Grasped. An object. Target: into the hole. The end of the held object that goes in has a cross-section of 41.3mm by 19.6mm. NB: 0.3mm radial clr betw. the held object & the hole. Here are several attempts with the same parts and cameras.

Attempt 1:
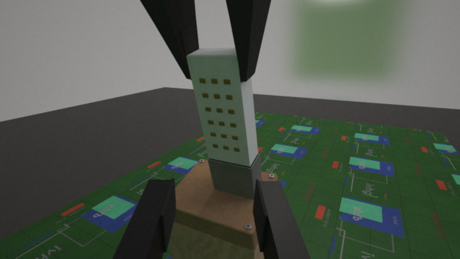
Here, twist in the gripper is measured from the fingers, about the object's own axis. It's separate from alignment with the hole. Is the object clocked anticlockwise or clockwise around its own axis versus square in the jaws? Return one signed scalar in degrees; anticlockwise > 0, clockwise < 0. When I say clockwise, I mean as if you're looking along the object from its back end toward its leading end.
0
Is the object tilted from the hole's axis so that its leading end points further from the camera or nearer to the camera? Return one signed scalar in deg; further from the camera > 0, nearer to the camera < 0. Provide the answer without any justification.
0
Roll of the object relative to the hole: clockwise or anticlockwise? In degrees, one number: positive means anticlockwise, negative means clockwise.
0
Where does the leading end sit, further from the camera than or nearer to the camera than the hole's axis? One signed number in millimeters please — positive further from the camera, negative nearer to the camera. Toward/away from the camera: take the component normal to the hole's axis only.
0.0
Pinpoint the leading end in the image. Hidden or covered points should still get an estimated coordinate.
x=233, y=156

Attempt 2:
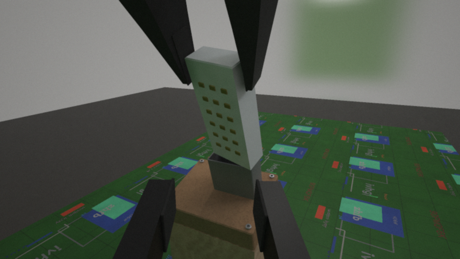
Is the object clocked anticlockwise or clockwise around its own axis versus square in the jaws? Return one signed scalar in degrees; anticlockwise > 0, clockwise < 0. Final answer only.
-13
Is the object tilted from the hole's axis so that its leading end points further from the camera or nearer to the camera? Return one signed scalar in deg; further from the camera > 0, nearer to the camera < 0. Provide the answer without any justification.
10
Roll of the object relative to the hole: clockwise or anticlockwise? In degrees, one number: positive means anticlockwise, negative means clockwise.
-13
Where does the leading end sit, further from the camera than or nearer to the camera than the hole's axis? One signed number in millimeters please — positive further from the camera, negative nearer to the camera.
-2.6
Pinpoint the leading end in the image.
x=237, y=154

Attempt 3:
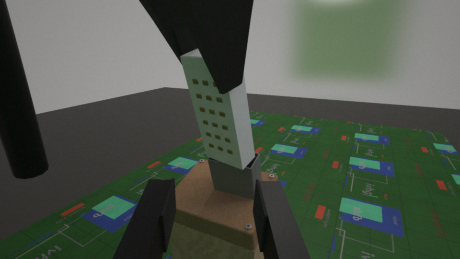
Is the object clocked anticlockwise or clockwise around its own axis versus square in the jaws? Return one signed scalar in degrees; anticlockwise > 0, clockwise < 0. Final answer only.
19
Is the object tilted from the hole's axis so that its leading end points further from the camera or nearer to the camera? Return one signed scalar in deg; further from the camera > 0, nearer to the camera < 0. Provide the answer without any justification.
1
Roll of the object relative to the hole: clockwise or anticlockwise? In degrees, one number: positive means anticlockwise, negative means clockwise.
-11
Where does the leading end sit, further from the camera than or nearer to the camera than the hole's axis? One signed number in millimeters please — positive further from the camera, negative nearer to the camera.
-1.0
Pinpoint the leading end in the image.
x=230, y=157

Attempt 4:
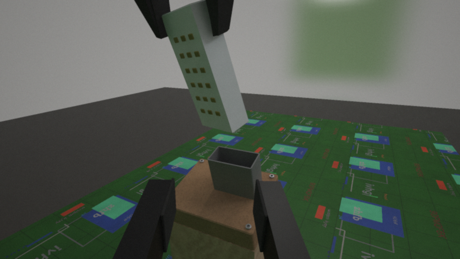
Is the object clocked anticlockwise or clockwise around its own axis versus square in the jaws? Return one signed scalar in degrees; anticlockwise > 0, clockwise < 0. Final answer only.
-20
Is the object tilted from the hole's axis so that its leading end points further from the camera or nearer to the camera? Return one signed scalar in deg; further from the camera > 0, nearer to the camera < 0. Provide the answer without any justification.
-5
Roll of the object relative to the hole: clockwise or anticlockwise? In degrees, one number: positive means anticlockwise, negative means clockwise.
-20
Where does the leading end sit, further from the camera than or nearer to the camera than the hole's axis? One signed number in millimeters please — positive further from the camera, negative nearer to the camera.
6.3
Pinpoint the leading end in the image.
x=224, y=124

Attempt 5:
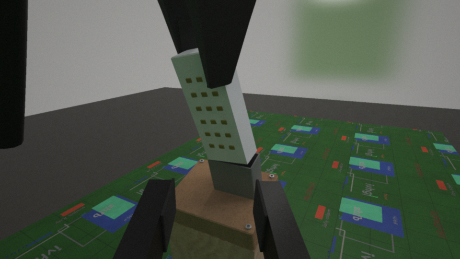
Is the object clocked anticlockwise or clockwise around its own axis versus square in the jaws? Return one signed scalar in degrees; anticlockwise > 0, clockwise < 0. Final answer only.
32
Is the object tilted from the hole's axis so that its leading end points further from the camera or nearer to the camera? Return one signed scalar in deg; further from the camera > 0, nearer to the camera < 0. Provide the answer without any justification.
-4
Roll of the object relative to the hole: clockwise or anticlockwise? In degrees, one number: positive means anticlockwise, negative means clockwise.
-3
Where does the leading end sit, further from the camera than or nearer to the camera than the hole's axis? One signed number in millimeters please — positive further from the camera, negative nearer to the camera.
-2.9
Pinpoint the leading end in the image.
x=232, y=155

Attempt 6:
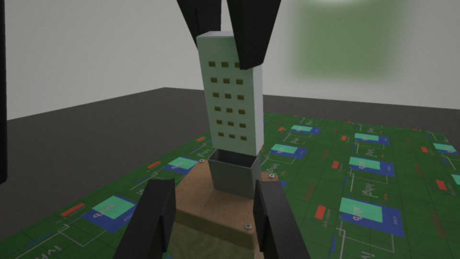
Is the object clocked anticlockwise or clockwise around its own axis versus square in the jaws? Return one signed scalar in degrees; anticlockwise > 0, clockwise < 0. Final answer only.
28
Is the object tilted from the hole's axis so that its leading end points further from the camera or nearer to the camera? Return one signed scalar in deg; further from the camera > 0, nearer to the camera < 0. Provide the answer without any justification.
0
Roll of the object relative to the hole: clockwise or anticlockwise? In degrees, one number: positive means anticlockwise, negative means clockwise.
1
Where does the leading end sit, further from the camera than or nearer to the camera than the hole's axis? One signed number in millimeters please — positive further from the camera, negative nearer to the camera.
-0.8
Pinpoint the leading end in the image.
x=238, y=146
